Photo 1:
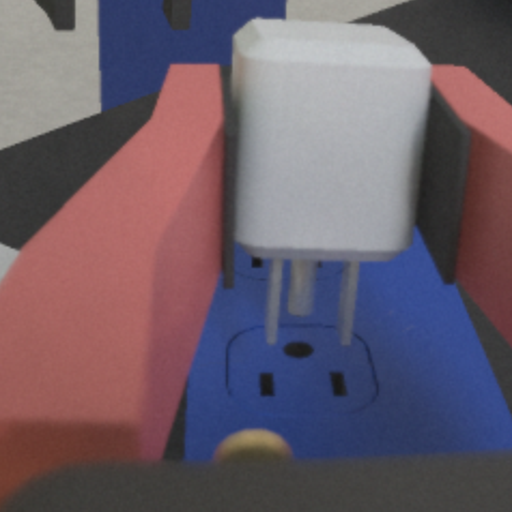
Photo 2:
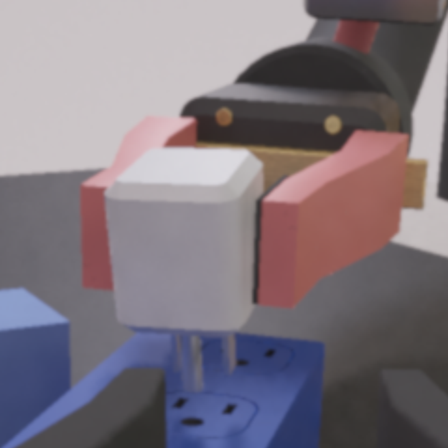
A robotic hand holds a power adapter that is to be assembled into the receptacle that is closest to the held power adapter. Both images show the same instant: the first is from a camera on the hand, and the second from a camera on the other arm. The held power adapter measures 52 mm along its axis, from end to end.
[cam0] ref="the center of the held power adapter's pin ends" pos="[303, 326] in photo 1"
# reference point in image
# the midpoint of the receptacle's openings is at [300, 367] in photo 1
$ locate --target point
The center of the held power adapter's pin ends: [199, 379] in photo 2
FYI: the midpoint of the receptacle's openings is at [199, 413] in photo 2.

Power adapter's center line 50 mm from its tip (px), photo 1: [327, 44]
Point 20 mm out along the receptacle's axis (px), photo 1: [306, 272]
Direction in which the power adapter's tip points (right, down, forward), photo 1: [-0.05, 0.97, 0.22]
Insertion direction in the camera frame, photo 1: [0.00, 0.93, 0.35]
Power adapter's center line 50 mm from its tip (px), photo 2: [185, 175]
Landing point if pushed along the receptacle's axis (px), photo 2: [198, 413]
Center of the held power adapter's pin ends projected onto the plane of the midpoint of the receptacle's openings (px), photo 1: [300, 367]
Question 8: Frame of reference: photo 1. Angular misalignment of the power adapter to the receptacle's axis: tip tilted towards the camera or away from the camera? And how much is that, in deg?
Towards, 8 degrees
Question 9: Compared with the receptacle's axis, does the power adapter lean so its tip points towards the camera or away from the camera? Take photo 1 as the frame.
Towards
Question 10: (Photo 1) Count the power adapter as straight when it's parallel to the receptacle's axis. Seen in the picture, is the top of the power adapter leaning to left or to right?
right
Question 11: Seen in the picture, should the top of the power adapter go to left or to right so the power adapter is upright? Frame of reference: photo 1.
left
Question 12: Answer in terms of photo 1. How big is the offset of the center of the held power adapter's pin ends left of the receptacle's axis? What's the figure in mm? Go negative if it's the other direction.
0.0
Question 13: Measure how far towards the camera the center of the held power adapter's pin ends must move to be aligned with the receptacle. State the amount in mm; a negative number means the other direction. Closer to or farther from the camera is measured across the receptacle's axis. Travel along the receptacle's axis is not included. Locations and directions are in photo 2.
-0.1
